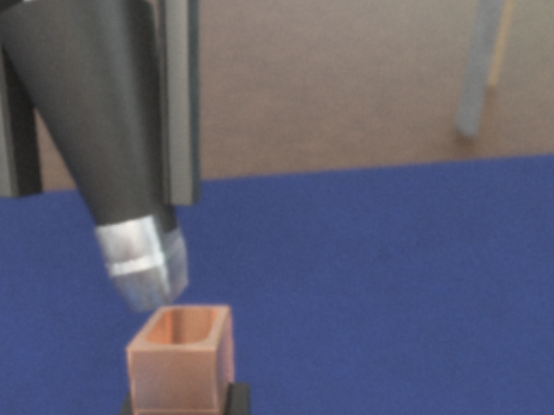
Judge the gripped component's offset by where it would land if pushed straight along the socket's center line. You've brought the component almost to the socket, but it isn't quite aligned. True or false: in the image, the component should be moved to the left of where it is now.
False
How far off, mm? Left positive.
3.4 mm
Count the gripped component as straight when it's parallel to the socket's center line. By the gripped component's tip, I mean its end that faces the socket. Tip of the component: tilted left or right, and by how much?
Right by 12°
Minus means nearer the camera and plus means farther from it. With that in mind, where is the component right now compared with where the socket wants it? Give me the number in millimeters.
-9.4 mm
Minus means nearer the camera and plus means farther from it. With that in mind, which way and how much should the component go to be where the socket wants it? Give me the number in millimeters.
+9.4 mm
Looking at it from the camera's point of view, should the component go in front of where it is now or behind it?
behind
